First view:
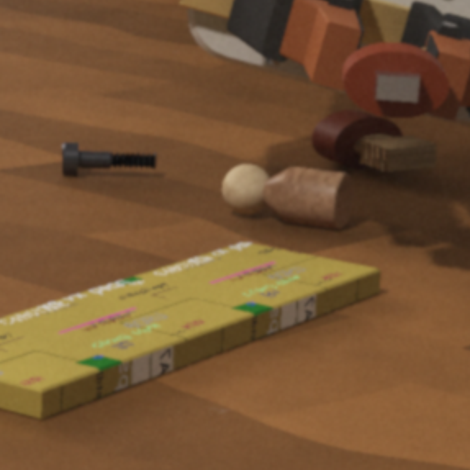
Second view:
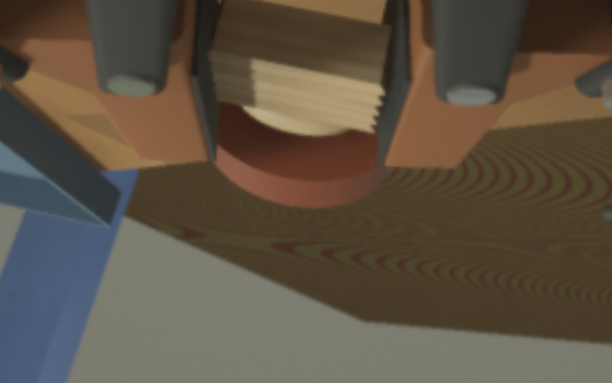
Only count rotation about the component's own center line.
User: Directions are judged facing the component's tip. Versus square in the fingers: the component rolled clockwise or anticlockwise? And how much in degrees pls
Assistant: anticlockwise, 11°
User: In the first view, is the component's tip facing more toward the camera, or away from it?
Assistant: toward
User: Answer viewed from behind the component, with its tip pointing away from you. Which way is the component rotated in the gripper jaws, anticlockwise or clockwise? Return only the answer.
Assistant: clockwise
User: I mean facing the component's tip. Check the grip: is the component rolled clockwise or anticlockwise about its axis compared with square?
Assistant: anticlockwise
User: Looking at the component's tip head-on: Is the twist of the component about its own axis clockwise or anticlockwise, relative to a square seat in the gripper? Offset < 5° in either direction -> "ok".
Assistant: anticlockwise
